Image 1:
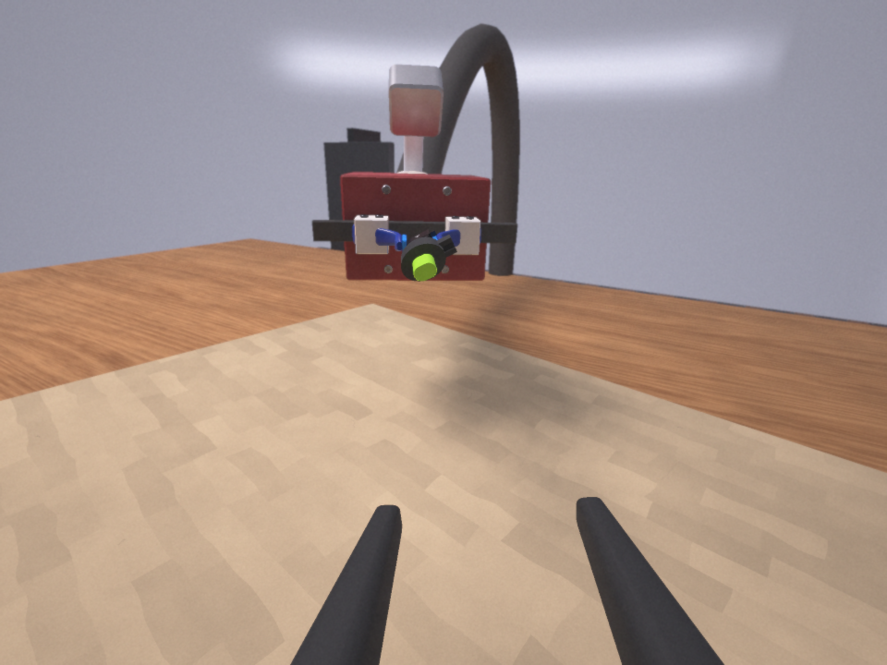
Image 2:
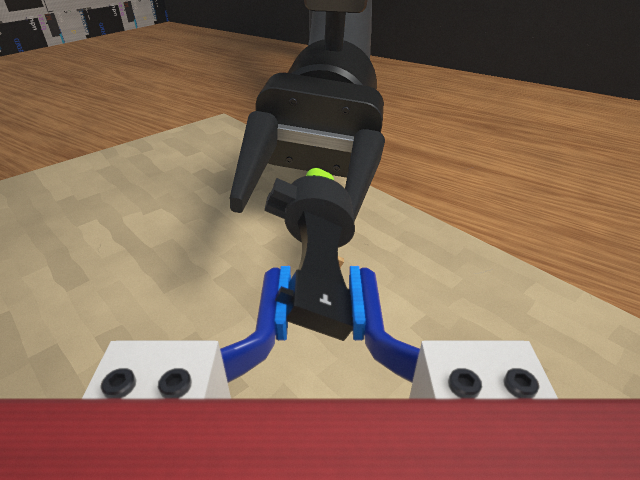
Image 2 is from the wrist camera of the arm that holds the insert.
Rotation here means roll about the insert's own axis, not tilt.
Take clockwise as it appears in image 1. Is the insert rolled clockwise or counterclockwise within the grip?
Counterclockwise
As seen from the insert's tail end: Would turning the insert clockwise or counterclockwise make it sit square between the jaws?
Counterclockwise
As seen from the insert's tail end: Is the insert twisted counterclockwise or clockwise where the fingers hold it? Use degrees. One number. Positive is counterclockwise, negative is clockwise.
-27
